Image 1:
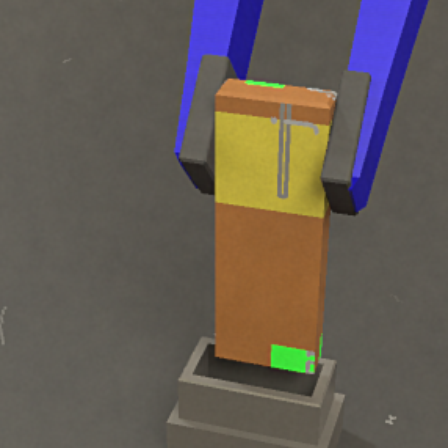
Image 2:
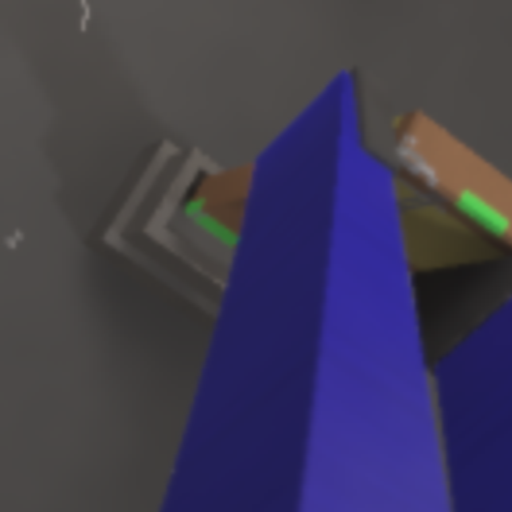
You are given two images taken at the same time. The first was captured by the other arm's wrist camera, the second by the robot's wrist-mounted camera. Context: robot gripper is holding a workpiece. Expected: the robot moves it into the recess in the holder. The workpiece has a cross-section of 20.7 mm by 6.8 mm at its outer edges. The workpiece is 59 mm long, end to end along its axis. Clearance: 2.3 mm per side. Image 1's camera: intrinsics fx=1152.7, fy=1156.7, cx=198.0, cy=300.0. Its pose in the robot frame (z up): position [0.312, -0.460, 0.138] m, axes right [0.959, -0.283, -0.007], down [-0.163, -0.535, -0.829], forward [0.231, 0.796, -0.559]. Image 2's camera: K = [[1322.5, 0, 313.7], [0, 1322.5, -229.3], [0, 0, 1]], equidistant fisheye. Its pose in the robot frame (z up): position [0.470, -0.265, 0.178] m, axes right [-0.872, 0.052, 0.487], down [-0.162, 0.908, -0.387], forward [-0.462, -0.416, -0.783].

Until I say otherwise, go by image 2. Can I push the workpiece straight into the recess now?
Yes. It's lined up and straight, so slide it straight in.
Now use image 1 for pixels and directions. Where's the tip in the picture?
[267, 358]
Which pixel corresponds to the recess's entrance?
[258, 369]
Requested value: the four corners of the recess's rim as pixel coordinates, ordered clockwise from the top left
[208, 343], [323, 364], [311, 397], [191, 374]
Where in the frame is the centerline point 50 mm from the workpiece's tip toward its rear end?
[275, 137]
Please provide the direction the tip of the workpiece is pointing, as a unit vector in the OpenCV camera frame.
[0.01, 0.83, 0.56]
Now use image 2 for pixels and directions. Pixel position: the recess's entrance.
[246, 243]
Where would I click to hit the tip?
[246, 233]
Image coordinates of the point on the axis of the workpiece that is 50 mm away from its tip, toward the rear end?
[431, 193]
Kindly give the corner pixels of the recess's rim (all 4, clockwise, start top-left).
[200, 167], [324, 256], [291, 316], [163, 227]
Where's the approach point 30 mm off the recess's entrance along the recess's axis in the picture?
[344, 224]
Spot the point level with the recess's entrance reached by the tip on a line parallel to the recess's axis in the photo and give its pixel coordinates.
[236, 235]
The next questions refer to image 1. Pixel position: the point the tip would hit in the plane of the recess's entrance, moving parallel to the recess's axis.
[267, 371]
